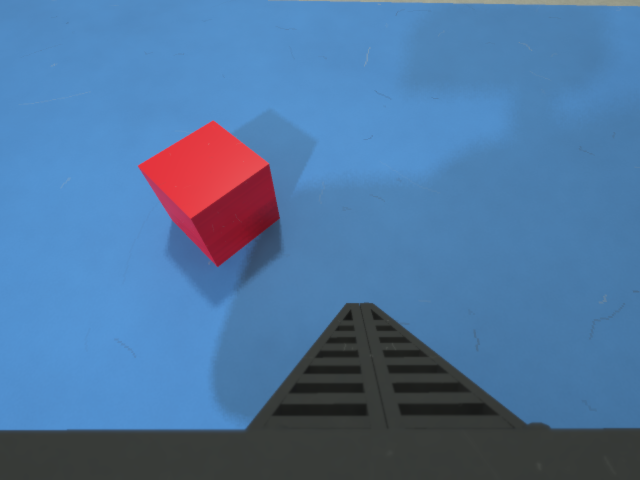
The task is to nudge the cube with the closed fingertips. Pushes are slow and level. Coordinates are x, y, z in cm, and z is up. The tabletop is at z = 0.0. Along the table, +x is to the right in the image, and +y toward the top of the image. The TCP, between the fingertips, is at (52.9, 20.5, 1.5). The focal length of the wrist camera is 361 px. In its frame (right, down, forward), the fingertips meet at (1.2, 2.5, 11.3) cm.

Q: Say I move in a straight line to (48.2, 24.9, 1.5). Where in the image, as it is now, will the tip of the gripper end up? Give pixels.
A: (227, 206)

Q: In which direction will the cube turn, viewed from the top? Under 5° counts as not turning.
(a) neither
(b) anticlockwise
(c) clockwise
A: a

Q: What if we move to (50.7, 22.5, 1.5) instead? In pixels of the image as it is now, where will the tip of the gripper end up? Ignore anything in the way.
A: (290, 261)
